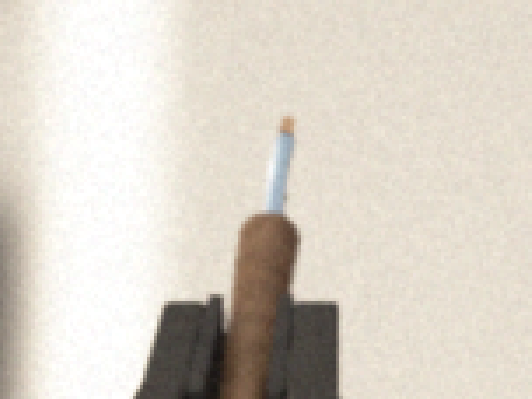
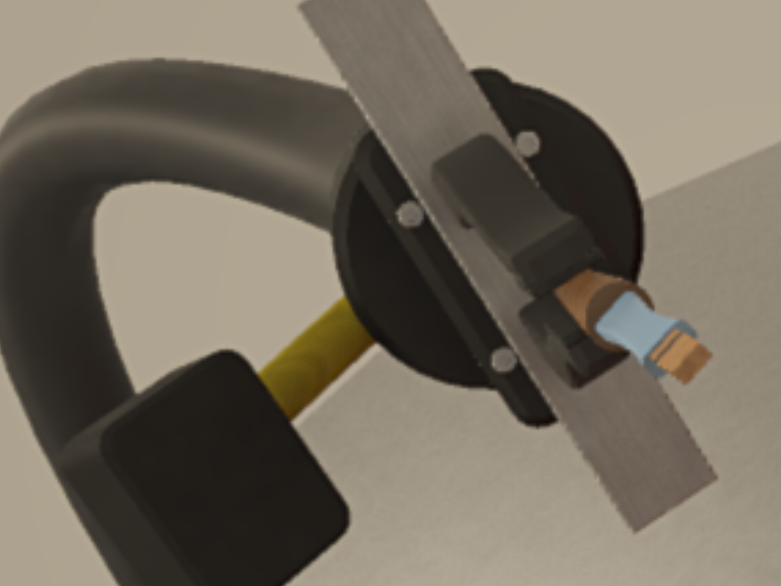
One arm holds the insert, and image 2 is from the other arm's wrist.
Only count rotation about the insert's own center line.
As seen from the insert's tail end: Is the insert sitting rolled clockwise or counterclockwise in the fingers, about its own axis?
Clockwise
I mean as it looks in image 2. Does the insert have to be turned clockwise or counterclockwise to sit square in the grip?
Clockwise
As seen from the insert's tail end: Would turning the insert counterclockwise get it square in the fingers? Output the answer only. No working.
Yes
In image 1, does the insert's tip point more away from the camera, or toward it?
Away
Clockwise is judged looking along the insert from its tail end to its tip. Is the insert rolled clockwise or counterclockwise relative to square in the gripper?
Clockwise
